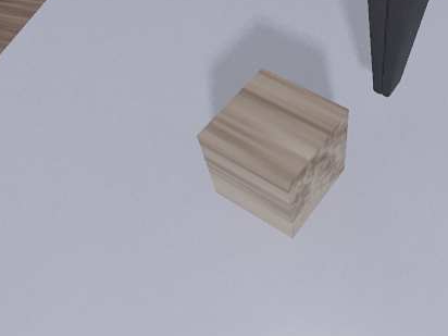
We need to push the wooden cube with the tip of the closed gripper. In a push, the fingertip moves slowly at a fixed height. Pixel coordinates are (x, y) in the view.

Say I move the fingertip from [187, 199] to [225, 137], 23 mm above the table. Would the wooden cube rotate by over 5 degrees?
Yes.
